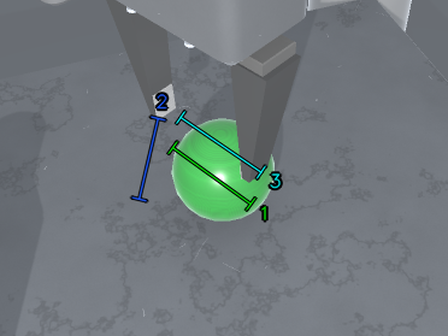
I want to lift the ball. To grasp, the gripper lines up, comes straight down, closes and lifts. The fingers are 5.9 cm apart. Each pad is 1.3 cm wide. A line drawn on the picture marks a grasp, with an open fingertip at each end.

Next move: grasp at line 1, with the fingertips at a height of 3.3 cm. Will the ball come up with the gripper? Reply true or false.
true
